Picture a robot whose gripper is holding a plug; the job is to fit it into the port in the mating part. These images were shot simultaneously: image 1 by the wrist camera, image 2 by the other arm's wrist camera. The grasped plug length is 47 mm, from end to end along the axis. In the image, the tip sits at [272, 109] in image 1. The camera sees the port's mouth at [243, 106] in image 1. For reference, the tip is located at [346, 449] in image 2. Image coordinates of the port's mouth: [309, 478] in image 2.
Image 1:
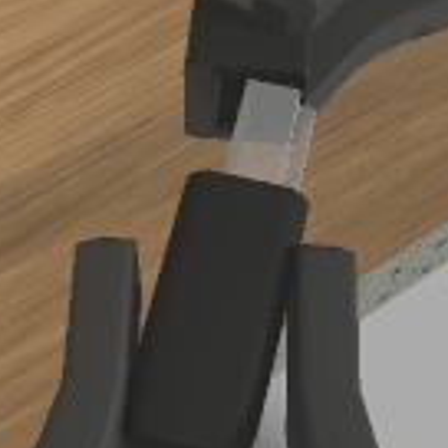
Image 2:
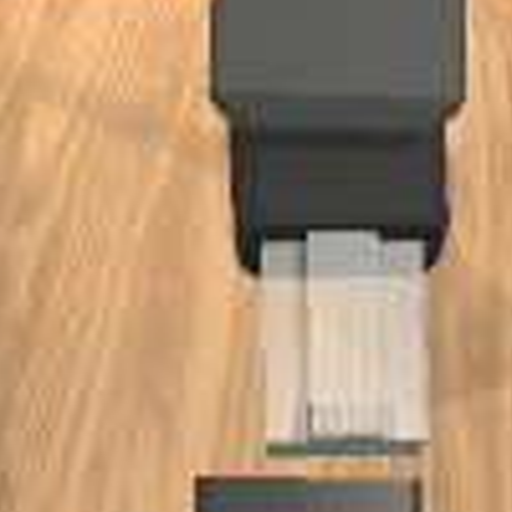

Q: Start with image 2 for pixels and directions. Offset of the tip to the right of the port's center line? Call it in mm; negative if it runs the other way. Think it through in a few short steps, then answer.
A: Tip at [346, 449], port at [309, 478]
Gap along the axis ≈ 2.1 mm
Pushed straight in, it lands at [345, 478]
Its miss has a component of 36.5 px to the right
Scale that way ≈ 13.55 px/mm
Offset = 36.5 / 13.55 = 2.7 mm
Answer: 2.7
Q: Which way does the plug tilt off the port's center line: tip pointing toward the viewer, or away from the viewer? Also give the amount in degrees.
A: 8 deg toward
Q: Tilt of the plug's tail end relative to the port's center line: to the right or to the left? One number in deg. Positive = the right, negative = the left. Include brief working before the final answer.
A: Tip at [346, 449]
20 mm back along its center line: [338, 190]
If it were straight, that would be at [348, 179]
The difference has a component of 10.0 px to the left
At about 13.59 px/mm, that's 10.0 / 13.59 = 0.7 mm
Its tail end leans asin(0.7 / 20) = 2° that way, so its tip points to the right
Answer: -2
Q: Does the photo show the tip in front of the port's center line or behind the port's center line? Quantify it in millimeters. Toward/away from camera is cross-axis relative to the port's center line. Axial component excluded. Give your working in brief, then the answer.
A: Image 2: tip at [346, 449], port at [309, 478]
Image 1: tip at [272, 109], port at [243, 106]
Let g be the gap along the axis, d the offset away from image 2's camera, and s the offset to the right in image 2
s ≈ 2.7 mm
In image 2 it looks 2.2 mm out along the axis: 1.0 g - 0.01 d = 2.2
In image 1 it looks 3.7 mm across the axis (right is positive): -1.0 d = 3.7
Solving: g = 2.2 mm, d = -3.7 mm
Answer: 3.7 mm in front
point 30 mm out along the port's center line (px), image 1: [223, 311]
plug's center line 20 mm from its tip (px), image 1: [237, 244]
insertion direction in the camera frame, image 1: [0.09, -0.94, 0.34]
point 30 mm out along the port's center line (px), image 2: [313, 90]
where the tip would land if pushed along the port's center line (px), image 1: [273, 96]
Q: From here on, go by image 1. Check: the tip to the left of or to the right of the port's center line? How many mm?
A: 3.8 mm right
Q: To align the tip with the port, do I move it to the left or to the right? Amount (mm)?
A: 3.8 mm left
